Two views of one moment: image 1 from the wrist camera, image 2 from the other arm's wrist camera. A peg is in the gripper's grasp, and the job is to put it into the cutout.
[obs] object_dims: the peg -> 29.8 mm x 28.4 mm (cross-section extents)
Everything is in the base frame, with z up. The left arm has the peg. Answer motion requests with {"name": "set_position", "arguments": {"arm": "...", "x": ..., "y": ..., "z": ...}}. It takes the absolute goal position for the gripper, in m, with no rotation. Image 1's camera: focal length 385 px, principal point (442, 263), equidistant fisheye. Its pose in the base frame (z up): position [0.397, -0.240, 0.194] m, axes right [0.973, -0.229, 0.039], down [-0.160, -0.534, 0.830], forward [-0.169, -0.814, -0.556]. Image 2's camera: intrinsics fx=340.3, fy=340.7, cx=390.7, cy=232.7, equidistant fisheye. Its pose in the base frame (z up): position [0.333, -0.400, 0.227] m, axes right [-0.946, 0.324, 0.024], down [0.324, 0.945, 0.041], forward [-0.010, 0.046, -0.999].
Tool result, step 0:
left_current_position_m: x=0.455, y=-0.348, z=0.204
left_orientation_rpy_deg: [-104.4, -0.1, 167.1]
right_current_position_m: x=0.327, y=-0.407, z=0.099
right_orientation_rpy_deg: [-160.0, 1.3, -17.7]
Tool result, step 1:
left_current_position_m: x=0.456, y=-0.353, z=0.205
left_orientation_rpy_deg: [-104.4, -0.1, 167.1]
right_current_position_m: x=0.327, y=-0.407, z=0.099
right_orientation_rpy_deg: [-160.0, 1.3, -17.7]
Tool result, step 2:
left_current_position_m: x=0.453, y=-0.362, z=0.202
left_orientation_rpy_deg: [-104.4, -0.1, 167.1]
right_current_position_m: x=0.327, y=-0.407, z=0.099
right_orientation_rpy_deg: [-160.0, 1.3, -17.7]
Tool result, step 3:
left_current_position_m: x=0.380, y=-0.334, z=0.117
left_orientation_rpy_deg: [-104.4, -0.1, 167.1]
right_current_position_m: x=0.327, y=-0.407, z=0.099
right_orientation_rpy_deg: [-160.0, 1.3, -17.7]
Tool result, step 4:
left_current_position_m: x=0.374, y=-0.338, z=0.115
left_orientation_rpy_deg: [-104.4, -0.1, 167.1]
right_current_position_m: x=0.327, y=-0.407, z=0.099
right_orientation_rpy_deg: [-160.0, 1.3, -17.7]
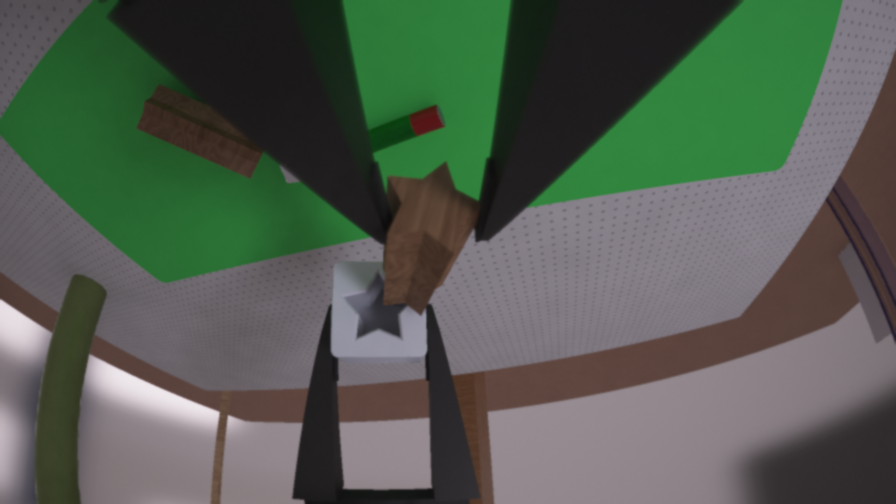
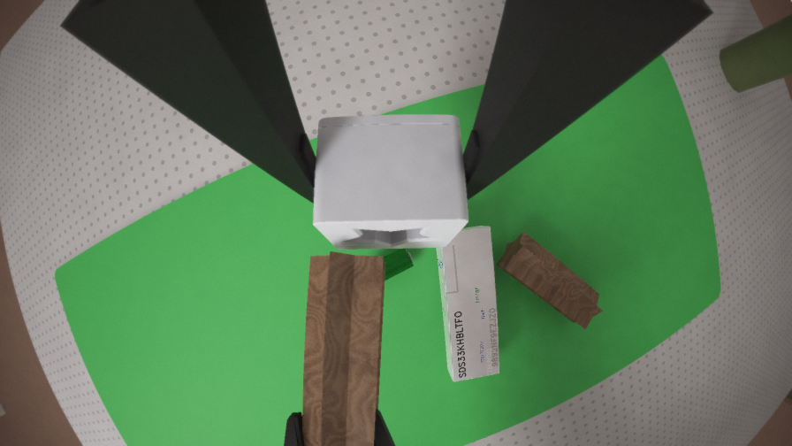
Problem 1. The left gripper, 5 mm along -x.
{"name": "set_position", "arguments": {"arm": "left", "x": 0.369, "y": -0.338, "z": 0.115}}
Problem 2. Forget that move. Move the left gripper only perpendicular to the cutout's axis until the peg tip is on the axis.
{"name": "set_position", "arguments": {"arm": "left", "x": 0.359, "y": -0.336, "z": 0.124}}
